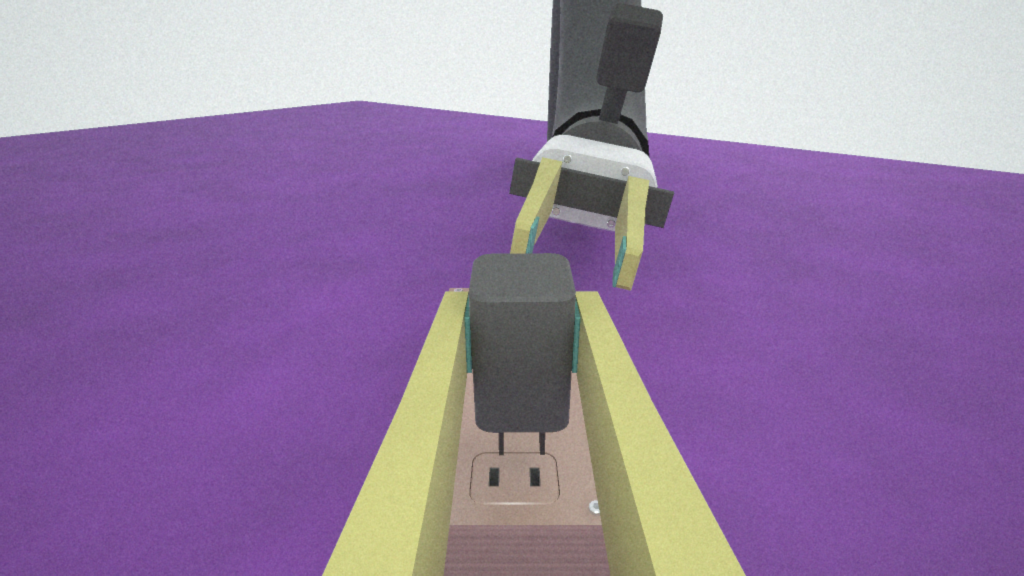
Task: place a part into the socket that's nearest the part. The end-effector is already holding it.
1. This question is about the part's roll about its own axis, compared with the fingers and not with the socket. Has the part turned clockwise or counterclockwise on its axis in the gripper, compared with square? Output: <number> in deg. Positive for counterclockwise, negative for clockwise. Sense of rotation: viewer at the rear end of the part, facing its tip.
0.0
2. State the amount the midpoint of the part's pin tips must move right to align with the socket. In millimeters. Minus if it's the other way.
-2
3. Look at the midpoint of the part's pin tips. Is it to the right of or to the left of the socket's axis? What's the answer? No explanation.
Right
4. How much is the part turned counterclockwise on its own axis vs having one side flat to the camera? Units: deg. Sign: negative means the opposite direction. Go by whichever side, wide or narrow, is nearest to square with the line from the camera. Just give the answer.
0.9
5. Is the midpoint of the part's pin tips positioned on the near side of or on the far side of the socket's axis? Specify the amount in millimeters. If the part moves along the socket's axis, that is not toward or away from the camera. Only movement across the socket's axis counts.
5 mm to the far side
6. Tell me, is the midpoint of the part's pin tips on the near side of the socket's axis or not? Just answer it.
No
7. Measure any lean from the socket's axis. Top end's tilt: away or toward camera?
toward
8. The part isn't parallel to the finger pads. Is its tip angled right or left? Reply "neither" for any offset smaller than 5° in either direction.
neither
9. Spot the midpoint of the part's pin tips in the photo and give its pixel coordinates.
x=521, y=448
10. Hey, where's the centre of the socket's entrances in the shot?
x=514, y=476
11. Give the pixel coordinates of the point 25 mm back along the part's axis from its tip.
x=521, y=384
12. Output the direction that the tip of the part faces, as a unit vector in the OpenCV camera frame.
[0.01, 0.89, 0.46]
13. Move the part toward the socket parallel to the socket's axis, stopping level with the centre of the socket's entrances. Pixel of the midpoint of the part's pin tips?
x=521, y=465
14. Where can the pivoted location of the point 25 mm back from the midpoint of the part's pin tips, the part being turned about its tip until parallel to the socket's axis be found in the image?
x=522, y=382
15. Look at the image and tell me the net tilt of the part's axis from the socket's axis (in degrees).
2.4
